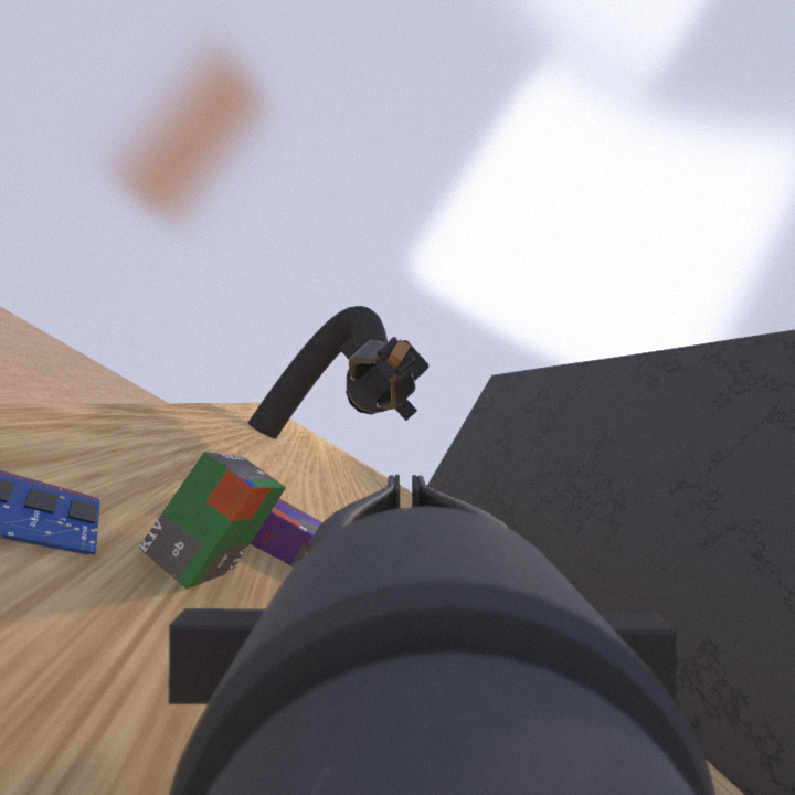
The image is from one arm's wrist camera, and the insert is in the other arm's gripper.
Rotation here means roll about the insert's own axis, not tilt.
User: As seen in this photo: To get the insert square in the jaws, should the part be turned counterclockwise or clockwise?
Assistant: clockwise
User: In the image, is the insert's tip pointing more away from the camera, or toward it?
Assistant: toward
